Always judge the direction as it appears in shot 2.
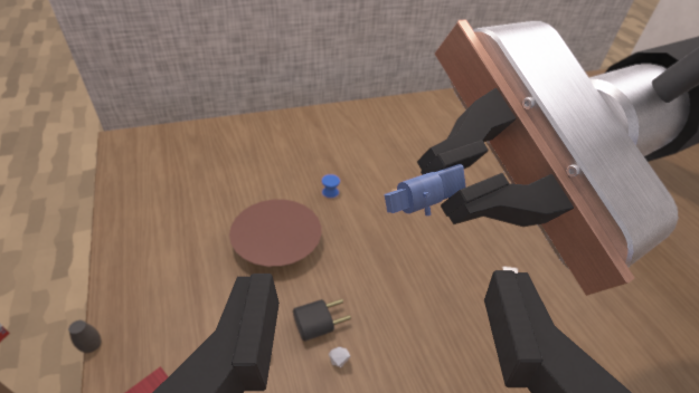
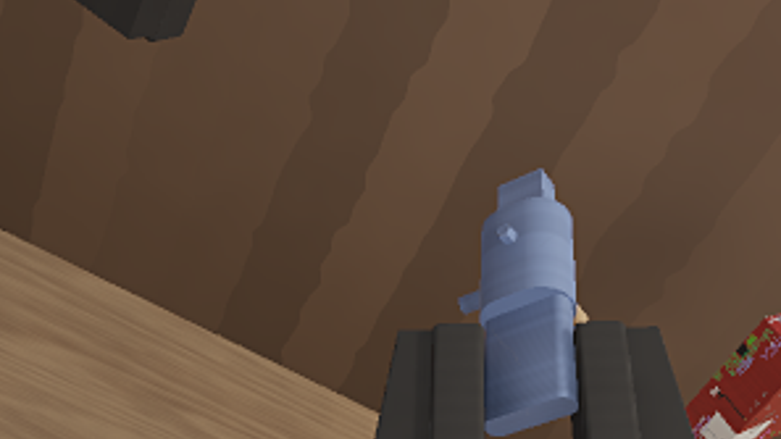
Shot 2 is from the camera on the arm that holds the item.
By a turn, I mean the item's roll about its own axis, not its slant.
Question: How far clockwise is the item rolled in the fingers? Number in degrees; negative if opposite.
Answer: -31
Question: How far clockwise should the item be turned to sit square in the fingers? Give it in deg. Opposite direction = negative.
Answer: 31
